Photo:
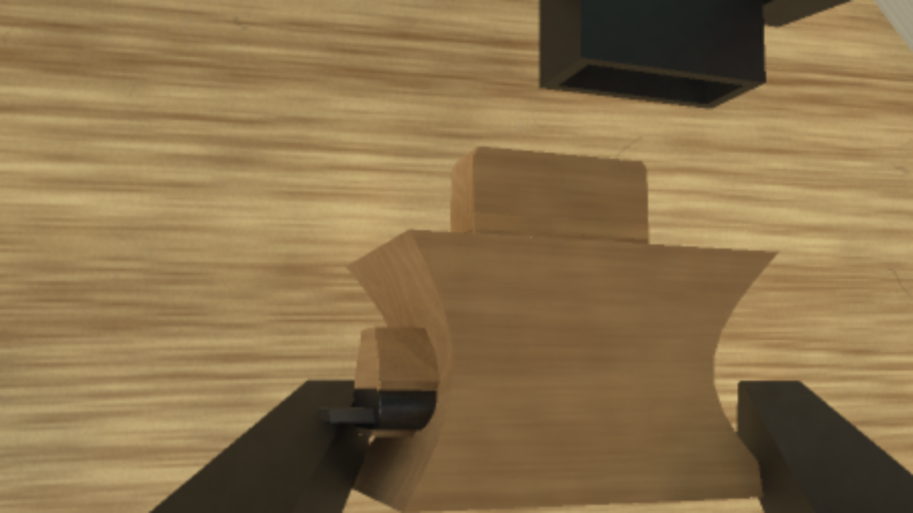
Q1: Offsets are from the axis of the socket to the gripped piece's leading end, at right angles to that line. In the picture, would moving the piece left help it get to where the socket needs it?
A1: No
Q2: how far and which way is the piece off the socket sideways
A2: 12.5 mm left
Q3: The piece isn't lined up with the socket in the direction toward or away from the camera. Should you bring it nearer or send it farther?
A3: Farther
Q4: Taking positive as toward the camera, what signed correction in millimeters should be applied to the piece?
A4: -6.4 mm
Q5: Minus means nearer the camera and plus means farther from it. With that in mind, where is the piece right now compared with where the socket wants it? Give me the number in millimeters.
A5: -6.4 mm
